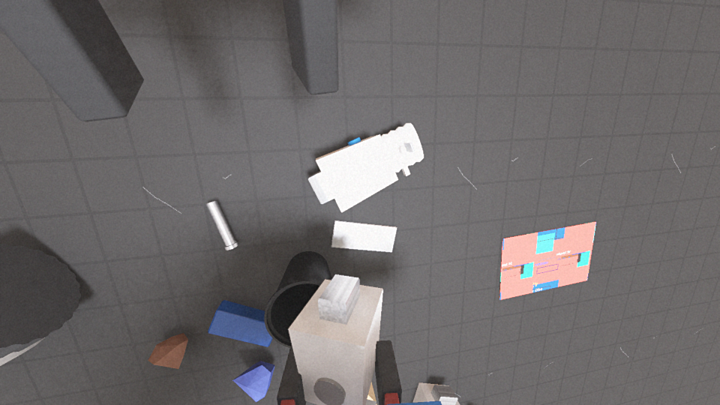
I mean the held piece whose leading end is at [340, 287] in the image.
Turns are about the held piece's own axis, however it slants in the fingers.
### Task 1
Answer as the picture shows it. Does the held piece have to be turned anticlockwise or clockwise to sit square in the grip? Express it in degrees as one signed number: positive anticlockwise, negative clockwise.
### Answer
19.1
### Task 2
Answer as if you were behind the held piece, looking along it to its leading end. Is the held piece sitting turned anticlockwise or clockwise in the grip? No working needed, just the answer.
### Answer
anticlockwise
